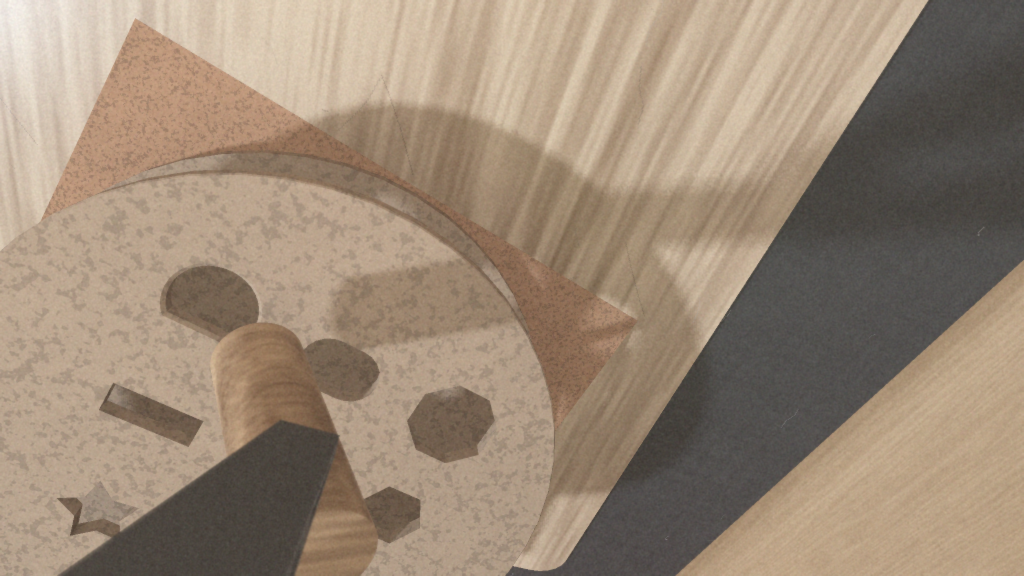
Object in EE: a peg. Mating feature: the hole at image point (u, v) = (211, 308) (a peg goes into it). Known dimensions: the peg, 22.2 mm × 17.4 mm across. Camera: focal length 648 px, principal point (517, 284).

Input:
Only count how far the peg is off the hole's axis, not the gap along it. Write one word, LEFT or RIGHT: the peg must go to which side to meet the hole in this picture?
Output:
LEFT
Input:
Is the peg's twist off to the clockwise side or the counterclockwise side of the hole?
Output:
counterclockwise
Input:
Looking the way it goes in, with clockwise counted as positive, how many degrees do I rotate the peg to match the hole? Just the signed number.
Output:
+16.3
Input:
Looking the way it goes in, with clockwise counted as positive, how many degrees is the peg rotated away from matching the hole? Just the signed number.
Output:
-16.3
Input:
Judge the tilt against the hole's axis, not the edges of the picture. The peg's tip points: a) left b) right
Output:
a
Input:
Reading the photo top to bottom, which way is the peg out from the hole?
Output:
Toward the bottom
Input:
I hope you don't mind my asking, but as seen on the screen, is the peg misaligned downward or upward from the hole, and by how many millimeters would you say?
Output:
Downward, 9.9 mm
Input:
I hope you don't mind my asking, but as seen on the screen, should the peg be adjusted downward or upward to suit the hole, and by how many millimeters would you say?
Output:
Upward, 9.9 mm
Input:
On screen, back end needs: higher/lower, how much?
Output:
Higher, 8.3°
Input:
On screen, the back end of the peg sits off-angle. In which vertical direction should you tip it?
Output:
Up
